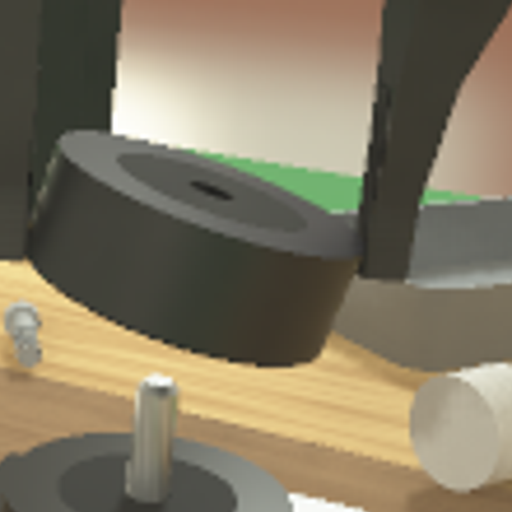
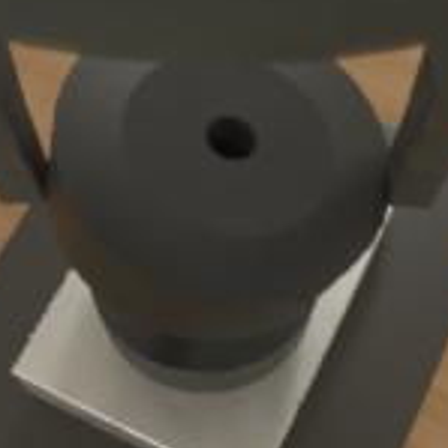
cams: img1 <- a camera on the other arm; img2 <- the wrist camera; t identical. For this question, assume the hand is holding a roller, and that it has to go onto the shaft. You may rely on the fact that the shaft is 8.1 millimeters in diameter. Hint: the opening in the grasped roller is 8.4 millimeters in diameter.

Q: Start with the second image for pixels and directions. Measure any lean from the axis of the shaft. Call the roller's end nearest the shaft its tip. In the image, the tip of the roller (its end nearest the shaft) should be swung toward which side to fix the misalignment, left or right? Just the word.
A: right

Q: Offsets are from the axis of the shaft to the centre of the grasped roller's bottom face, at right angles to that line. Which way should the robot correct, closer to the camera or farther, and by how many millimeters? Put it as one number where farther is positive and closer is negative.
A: +6.0 mm

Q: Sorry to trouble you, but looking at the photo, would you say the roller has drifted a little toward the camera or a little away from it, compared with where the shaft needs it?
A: toward
